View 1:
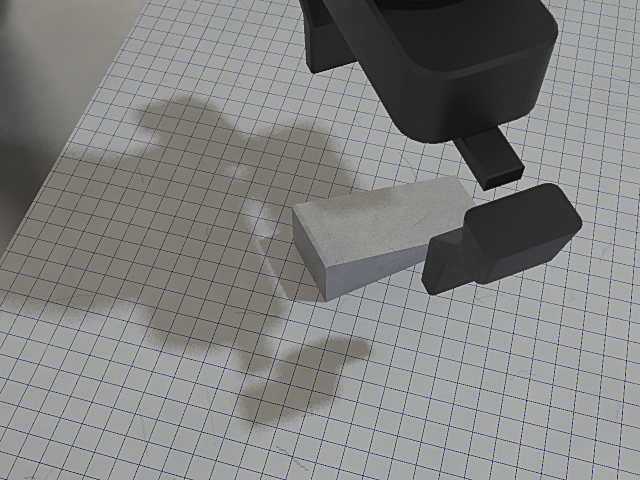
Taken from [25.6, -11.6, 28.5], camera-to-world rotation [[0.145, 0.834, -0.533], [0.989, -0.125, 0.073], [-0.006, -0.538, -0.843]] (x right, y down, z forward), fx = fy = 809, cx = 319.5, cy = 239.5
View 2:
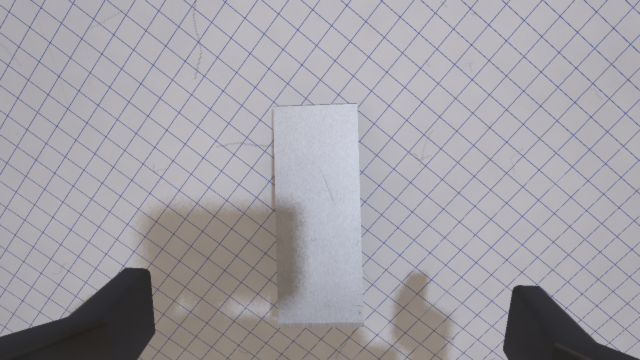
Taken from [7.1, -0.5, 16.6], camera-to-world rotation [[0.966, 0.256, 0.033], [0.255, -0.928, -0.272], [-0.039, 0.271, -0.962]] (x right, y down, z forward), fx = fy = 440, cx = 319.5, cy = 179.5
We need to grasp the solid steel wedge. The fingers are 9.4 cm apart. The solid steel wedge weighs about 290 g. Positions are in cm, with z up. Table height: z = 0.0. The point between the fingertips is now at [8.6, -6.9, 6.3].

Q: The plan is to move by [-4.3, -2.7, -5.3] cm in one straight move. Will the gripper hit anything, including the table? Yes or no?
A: Yes
